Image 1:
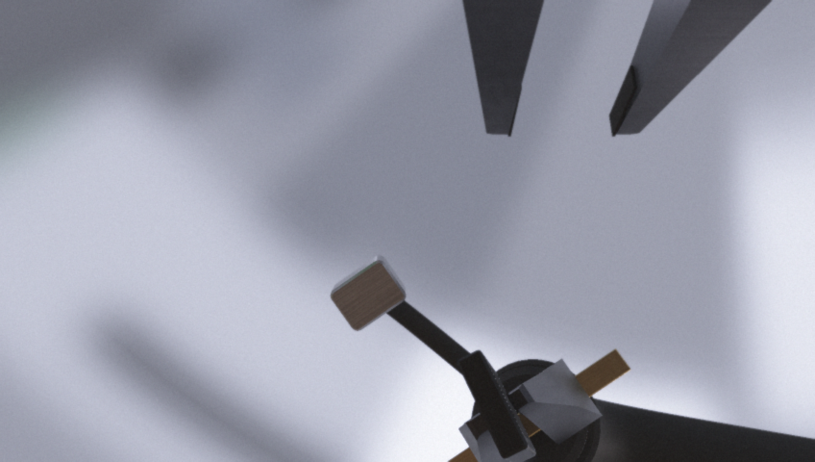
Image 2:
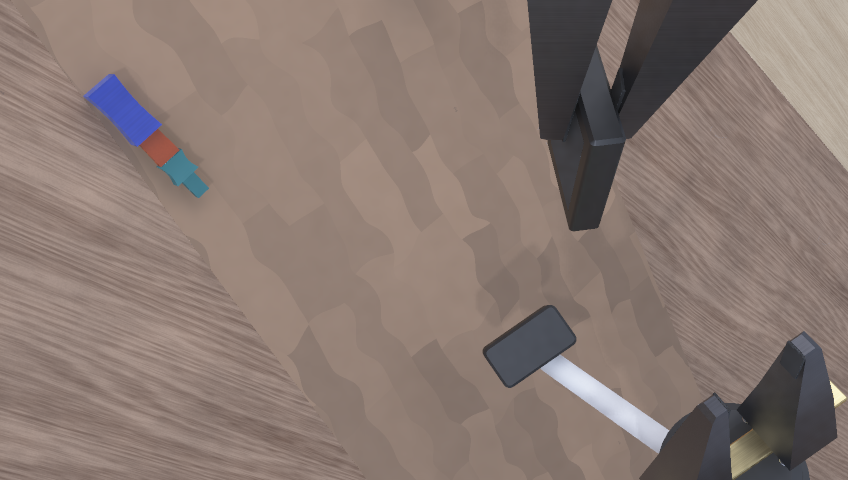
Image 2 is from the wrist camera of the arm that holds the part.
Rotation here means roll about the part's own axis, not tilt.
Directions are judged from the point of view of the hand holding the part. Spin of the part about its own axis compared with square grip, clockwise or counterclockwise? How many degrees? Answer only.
Counterclockwise, 7 degrees

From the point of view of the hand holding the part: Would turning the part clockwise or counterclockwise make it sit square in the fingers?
Clockwise
